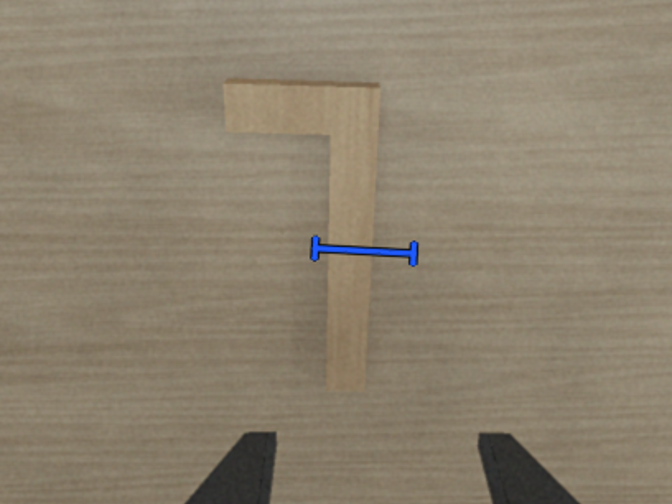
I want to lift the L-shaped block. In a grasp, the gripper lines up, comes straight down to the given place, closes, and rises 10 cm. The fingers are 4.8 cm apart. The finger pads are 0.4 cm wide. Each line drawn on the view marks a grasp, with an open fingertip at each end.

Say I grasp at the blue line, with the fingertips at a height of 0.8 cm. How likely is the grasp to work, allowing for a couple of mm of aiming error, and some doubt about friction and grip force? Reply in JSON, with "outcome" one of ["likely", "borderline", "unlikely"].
{"outcome": "likely"}
